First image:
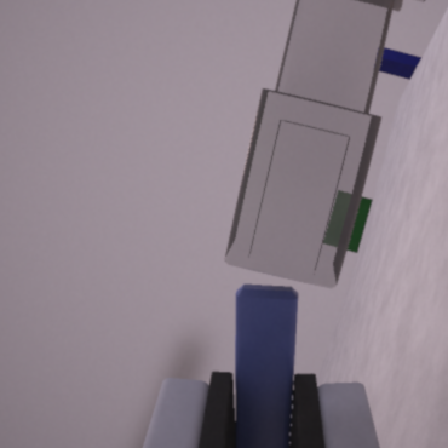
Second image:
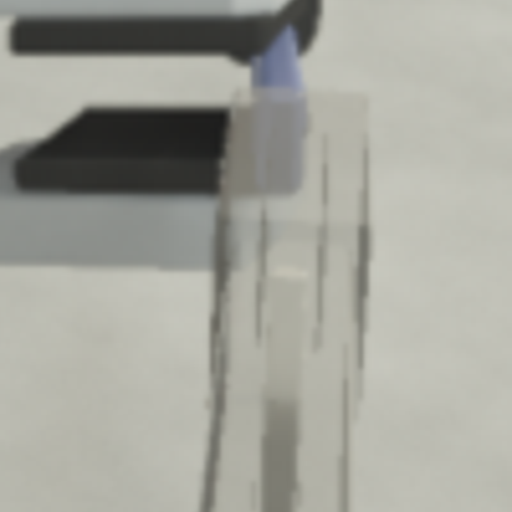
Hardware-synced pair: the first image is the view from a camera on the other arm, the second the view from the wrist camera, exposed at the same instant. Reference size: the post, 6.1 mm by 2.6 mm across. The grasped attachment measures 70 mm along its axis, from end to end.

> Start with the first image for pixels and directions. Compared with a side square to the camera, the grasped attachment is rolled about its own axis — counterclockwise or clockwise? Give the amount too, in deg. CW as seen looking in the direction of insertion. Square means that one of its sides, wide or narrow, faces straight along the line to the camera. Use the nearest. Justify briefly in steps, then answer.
Across its leading end, its midline runs from (229, 252) to (333, 276)
Square to the camera, that would run from (229, 251) to (333, 277)
So it's rolled about 2° counterclockwise
Answer: 2 degrees counterclockwise

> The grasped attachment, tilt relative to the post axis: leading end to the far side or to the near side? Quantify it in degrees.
3 degrees to the far side

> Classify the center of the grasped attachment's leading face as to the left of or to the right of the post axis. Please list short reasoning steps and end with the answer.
Leading end at (281, 265), post at (267, 287)
Gap along the axis ≈ 2.1 mm
Pushed straight on, it lands at (280, 285)
Its miss has a component of 13.3 px right
Scale that way ≈ 10.22 px/mm
Offset = 13.3 / 10.22 = 1.3 mm
Answer: right

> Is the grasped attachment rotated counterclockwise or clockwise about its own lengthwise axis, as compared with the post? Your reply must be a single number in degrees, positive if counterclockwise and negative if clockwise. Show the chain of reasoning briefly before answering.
Across its leading end, its midline runs from (229, 252) to (333, 276)
Matched to the post, that would run from (229, 252) to (333, 276)
So it's rolled about 0°
Answer: 0

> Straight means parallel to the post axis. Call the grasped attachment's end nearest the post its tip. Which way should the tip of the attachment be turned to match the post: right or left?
Right

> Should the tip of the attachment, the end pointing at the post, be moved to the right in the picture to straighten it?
Yes
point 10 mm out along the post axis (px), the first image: (270, 185)
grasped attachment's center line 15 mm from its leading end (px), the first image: (318, 113)
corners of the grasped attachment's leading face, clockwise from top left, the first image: (234, 241), (331, 264), (336, 291), (222, 264)
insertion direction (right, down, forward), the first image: [-0.04, 1.00, 0.08]
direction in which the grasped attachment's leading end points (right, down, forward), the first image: [-0.23, 0.96, 0.14]
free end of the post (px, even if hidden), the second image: (281, 145)
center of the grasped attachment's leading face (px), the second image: (296, 177)
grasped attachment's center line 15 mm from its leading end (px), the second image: (288, 312)
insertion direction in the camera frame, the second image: [-0.02, -0.11, 0.99]
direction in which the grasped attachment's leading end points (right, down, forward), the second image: [0.04, -0.30, 0.95]
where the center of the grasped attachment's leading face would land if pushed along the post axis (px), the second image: (295, 168)

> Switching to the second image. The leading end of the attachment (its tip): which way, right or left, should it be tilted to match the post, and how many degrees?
Left, 3°

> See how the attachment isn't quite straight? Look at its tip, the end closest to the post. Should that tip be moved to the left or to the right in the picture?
Left
